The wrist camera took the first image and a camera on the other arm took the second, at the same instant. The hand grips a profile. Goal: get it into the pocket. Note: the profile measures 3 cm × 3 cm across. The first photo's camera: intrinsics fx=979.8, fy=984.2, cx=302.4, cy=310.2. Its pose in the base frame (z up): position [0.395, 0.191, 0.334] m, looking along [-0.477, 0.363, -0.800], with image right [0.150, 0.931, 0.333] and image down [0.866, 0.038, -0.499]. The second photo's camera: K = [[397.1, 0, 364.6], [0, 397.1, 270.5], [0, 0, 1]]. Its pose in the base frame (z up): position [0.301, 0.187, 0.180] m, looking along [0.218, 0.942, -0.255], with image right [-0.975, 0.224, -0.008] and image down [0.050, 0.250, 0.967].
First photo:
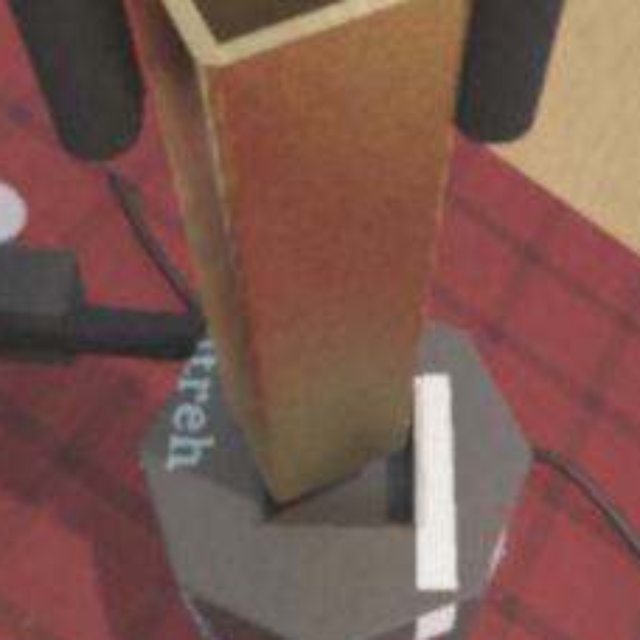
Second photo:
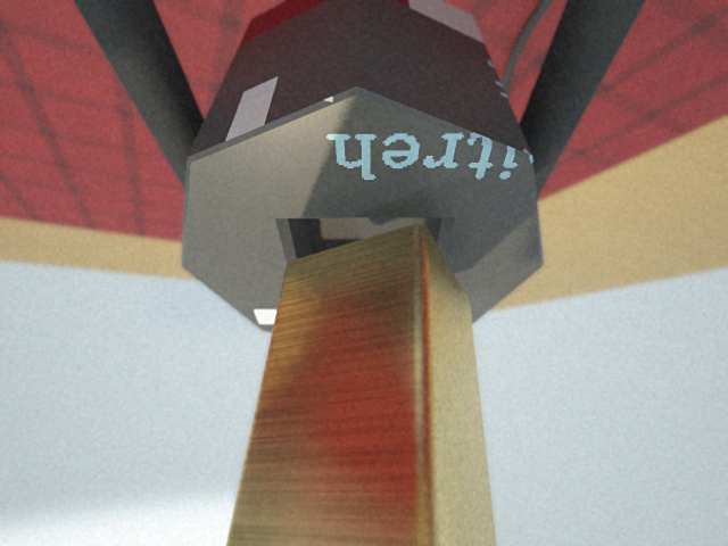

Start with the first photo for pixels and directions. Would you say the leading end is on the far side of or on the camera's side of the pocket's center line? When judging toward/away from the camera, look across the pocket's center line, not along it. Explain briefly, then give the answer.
The first photo: leading end at (312, 413), pocket at (340, 445)
The second photo: leading end at (382, 286), pocket at (365, 273)
Let g be the gap along the axis, d the offset away from the first photo's camera, and s the offset to the right in the first photo
s ≈ -5.1 mm
In the first photo it looks 7.2 mm out along the axis: 0.43 g + 0.9 d + 0.02 s = 7.2
In the second photo it looks 2.8 mm out along the axis: 0.79 g - 0.09 d + 0.61 s = 2.8
Solving: g = 8.0 mm, d = 4.3 mm
=> far side

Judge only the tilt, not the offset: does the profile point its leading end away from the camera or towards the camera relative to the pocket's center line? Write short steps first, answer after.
Leading end at (312, 413)
50 mm back along its center line: (305, 286)
If it were straight, that would be at (294, 272)
The difference has a component of 14.7 px towards the camera
At about 4.95 px/mm, that's 14.7 / 4.95 = 3.0 mm
Its back end leans asin(3.0 / 50) = 3° that way, so its leading end points away from the camera
=> away

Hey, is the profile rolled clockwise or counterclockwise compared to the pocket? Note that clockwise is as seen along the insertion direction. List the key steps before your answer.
Across its leading end, its midline runs from (246, 441) to (377, 385)
Matched to the pocket, that would run from (241, 410) to (385, 415)
So it's rolled about 27° counterclockwise
=> counterclockwise

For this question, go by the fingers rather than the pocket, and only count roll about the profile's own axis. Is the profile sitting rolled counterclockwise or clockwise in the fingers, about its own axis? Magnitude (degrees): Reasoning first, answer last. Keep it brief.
Across its leading end, its midline runs from (246, 441) to (377, 385)
Square in the fingers, that would run from (241, 415) to (385, 410)
So it's rolled about 23° counterclockwise
=> counterclockwise, 23 degrees

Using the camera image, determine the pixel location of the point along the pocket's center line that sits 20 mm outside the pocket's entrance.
(336, 400)

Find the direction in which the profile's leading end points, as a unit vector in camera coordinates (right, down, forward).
[0.03, 0.50, 0.86]

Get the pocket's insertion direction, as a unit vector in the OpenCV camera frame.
[0.07, 0.55, 0.83]

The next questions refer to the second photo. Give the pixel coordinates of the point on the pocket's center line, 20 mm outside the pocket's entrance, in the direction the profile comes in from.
(364, 350)

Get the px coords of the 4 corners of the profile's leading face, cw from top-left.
(281, 263), (423, 221), (472, 306), (354, 329)

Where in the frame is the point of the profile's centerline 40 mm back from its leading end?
(373, 505)

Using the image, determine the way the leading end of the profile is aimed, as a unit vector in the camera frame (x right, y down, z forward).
[0.06, -0.81, 0.59]

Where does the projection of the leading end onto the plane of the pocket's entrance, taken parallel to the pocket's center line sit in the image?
(381, 257)

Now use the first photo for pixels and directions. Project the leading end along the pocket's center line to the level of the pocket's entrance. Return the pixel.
(315, 430)
